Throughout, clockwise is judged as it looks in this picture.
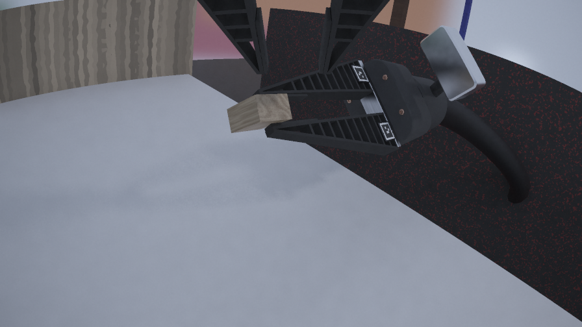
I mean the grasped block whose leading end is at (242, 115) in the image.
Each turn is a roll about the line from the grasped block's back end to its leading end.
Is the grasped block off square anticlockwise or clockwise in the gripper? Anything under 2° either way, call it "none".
Clockwise
